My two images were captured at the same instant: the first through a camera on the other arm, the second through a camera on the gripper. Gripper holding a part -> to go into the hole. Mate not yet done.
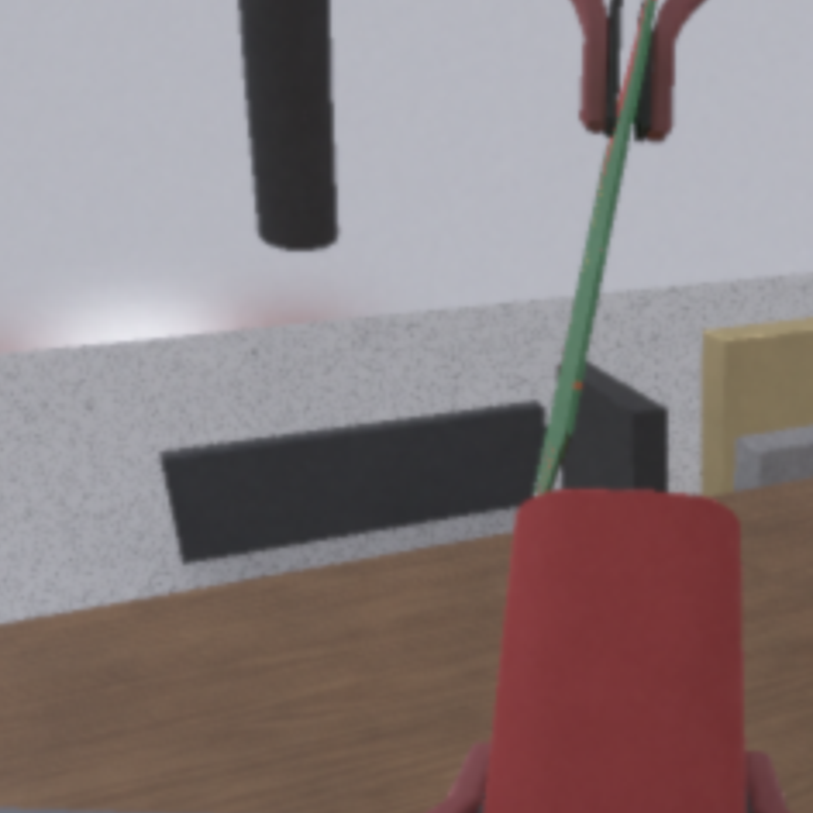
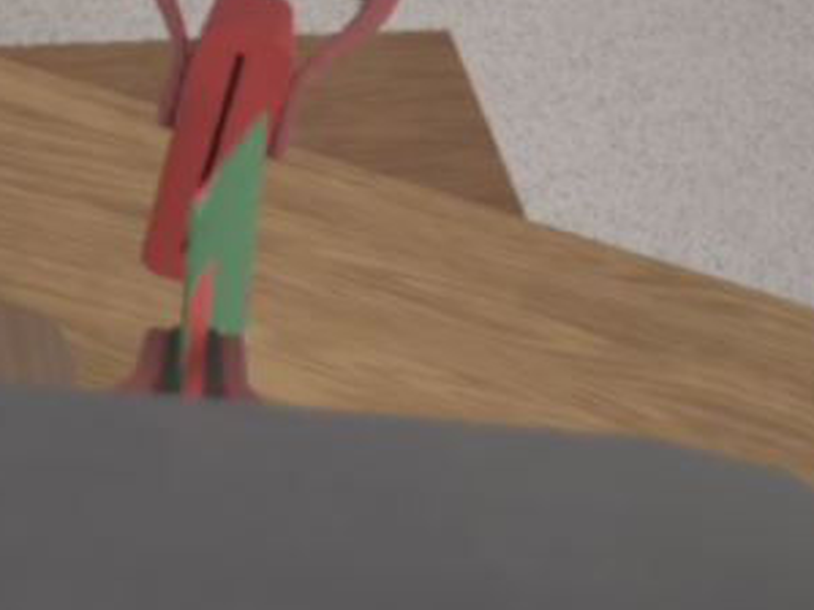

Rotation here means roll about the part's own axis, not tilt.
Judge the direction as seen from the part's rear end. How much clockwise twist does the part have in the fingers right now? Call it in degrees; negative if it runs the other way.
0

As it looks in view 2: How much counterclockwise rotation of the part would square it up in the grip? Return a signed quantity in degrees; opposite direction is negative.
0
